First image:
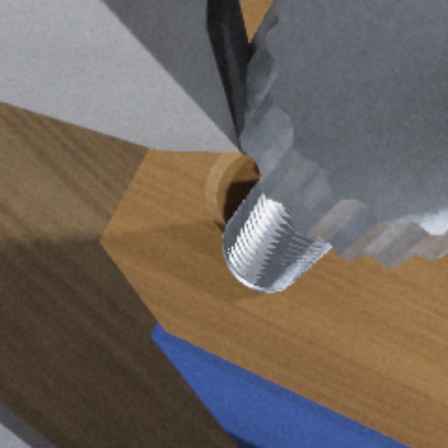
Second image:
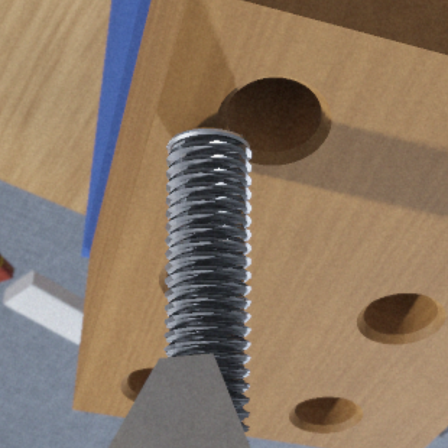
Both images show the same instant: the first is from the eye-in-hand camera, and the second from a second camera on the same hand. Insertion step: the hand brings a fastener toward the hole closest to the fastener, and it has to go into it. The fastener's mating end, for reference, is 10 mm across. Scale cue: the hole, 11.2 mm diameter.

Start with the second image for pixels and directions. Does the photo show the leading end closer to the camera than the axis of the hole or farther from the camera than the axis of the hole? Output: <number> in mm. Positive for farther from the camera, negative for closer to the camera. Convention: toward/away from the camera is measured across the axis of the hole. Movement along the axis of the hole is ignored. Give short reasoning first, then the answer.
The second image: leading end at (209, 144), hole at (273, 123)
The first image: leading end at (263, 250), hole at (263, 191)
Let g be the gap along the axis, d the offset away from the second image's camera, and s the offset to the right in the second image
s ≈ -7.5 mm
In the second image it looks 2.1 mm out along the axis: 0.68 g + 0.73 d + 0.04 s = 2.1
In the first image it looks -2.0 mm across the axis (right is positive): 0.89 d + 0.46 s = -2.0
Solving: g = 1.8 mm, d = 1.6 mm
Answer: 1.6
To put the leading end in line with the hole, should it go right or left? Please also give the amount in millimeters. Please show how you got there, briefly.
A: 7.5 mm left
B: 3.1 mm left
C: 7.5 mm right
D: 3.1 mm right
Leading end at (209, 144), hole at (273, 123)
Gap along the axis ≈ 1.8 mm
Pushed straight in, it lands at (209, 133)
Its miss has a component of 64.1 px left
Scale that way ≈ 8.58 px/mm
Offset = 64.1 / 8.58 = 7.5 mm
Answer: C
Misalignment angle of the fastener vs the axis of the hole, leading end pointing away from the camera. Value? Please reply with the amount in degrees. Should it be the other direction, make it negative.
-22
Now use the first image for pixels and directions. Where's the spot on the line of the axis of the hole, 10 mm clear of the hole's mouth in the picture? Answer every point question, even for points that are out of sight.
(251, 154)
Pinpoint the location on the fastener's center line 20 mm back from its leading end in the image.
(315, 192)
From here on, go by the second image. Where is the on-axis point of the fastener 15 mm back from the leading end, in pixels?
(207, 270)
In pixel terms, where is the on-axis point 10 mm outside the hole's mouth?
(274, 188)
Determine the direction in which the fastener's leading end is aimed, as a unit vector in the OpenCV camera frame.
[0.01, -0.99, 0.11]
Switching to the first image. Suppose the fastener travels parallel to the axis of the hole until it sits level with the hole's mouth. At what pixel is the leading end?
(265, 255)
